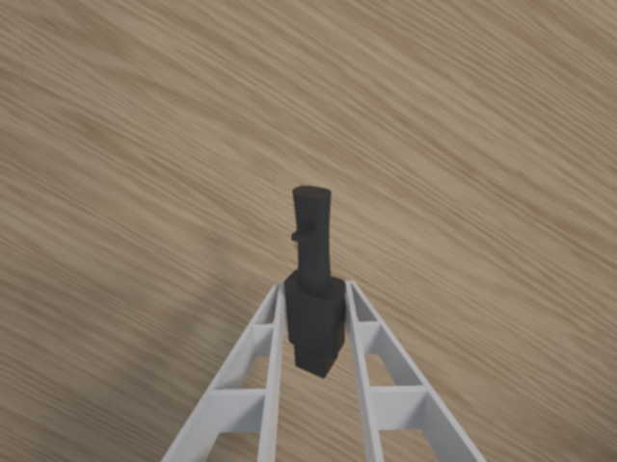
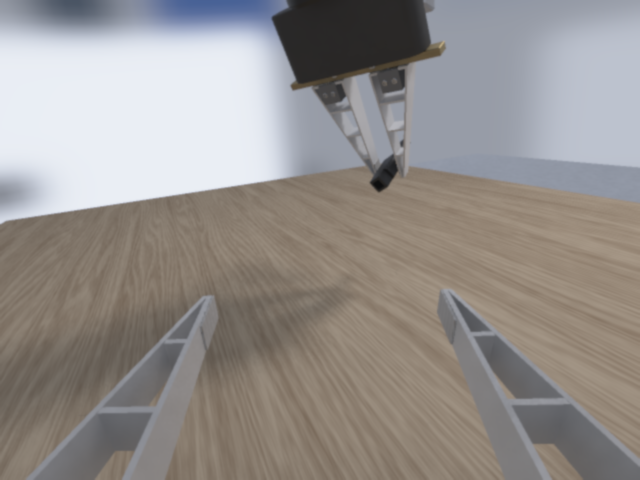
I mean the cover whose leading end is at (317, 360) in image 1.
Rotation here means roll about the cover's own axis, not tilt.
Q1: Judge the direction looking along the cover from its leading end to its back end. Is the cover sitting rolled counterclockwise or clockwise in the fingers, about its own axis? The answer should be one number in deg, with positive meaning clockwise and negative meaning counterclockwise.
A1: -29

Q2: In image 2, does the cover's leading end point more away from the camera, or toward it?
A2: Toward

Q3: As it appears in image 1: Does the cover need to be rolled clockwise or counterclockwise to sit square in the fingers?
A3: Counterclockwise

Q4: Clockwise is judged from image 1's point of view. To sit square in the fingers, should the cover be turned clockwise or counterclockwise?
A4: Counterclockwise
